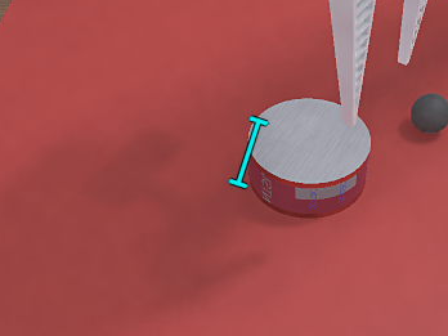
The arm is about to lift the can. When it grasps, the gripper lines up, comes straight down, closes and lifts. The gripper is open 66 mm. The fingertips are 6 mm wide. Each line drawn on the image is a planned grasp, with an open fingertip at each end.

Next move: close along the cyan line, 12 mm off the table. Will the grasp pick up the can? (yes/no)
no
